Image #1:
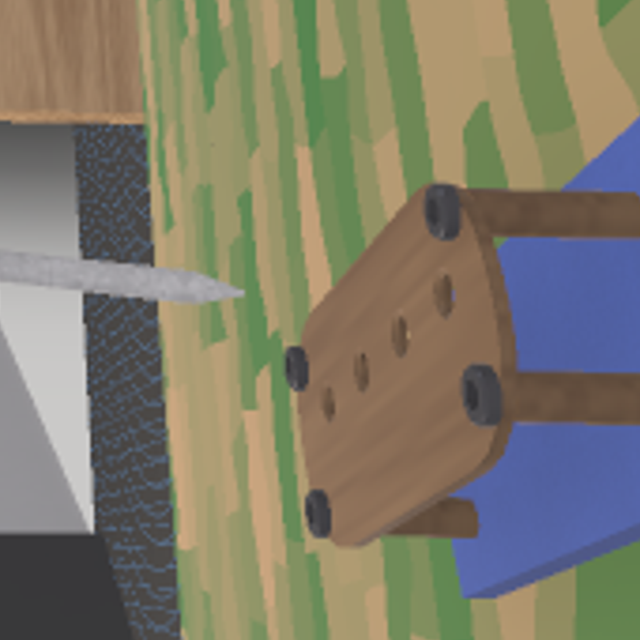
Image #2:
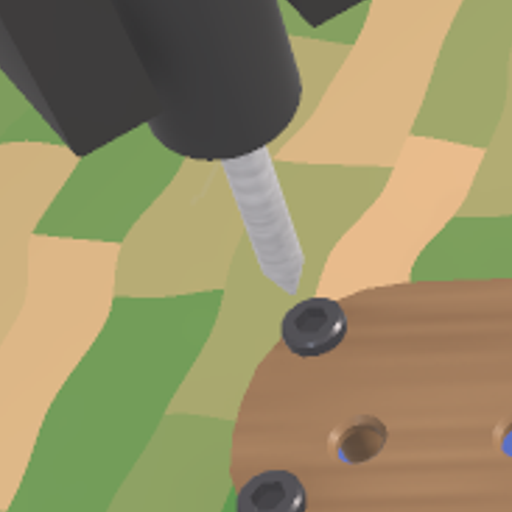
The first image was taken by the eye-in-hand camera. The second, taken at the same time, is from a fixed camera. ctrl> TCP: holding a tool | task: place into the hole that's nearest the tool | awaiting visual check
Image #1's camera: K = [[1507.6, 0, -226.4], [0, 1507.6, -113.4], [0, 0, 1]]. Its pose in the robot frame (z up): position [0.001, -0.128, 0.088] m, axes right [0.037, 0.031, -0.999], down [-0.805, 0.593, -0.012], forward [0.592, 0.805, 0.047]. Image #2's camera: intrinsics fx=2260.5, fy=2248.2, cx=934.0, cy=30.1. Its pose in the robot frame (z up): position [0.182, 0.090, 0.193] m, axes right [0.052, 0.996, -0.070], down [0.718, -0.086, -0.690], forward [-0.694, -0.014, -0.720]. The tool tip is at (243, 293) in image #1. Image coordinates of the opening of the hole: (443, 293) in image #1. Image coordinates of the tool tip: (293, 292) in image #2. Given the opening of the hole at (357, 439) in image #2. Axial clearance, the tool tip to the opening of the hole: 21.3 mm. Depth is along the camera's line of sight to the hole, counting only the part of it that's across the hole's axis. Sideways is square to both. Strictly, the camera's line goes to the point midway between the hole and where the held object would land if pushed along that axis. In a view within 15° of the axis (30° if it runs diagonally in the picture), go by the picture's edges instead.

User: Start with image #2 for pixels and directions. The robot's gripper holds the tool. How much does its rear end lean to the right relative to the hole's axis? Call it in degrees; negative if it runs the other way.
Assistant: 2

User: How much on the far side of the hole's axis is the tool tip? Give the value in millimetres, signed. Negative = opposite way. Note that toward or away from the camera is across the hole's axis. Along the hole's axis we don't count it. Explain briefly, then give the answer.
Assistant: Image #2: tip at (293, 292), hole at (357, 439)
Image #1: tip at (243, 293), hole at (443, 293)
Let g be the gap along the axis, d the offset away from image #2's camera, and s the offset to the right in image #2
s ≈ 0.2 mm
In image #2 it looks 13.5 mm out along the axis: 0.61 g + 0.79 d = 13.5
In image #1 it looks 19.8 mm out along the axis: 0.93 g - 0.26 d + 0.24 s = 19.8
Solving: g = 21.4 mm, d = 0.6 mm
=> 0.6

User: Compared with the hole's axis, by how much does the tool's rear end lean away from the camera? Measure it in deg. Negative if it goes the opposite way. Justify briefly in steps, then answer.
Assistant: If it were straight, the tool would be seen about 42° from end-on
It's seen about 31° from end-on
Its rear end leans 42 - 31 = 11° nearer to the camera, so its tip points further from the camera
=> -11
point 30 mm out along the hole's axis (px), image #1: (162, 286)
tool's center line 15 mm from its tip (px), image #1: (102, 277)
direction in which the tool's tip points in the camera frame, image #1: [0.97, 0.06, -0.23]
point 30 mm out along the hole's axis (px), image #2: (263, 233)
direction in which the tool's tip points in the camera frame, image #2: [-0.06, 0.59, 0.81]
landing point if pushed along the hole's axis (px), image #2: (357, 434)
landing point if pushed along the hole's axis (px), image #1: (444, 298)
